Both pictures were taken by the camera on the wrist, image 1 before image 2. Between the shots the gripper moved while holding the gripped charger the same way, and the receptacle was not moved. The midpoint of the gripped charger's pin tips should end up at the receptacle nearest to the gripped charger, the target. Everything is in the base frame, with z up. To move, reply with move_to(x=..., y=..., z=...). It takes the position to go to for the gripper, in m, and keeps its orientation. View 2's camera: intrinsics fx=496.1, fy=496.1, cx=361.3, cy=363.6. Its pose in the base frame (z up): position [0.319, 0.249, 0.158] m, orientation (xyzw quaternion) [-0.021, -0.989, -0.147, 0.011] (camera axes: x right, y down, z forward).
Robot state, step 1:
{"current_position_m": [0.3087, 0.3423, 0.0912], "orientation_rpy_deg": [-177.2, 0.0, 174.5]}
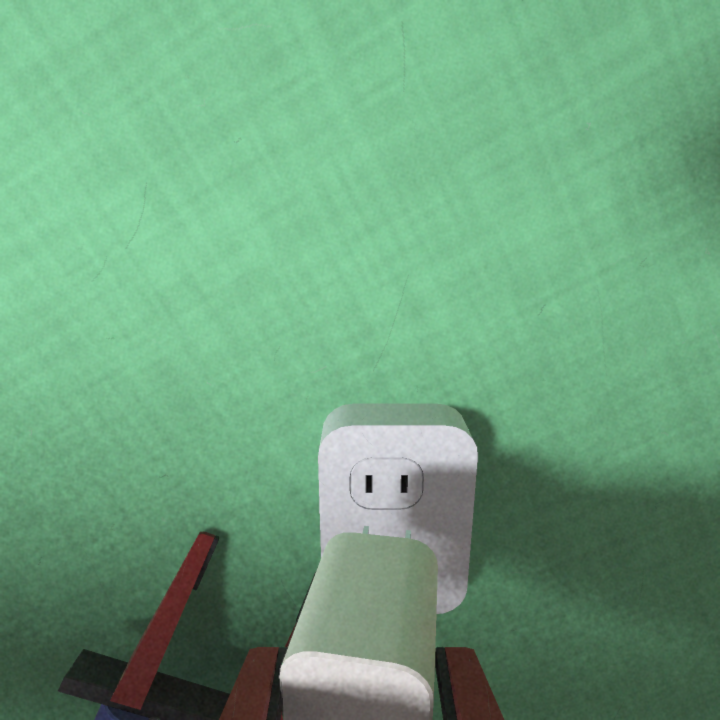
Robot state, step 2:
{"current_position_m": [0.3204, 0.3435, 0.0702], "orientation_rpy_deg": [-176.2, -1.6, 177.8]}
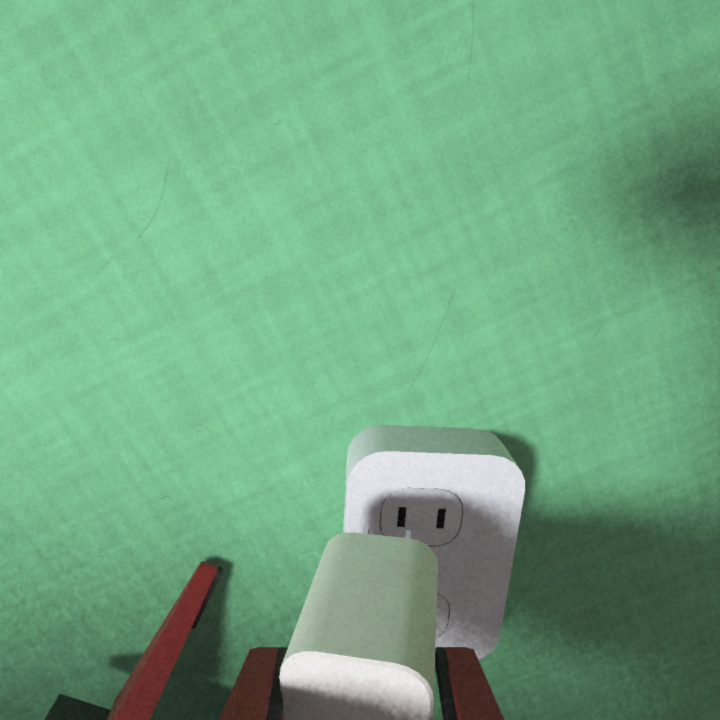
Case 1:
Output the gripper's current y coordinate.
0.3435
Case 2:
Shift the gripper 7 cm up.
move_to(x=0.3204, y=0.3435, z=0.1402)
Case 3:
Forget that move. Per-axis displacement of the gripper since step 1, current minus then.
[0.0117, 0.0012, -0.0210]
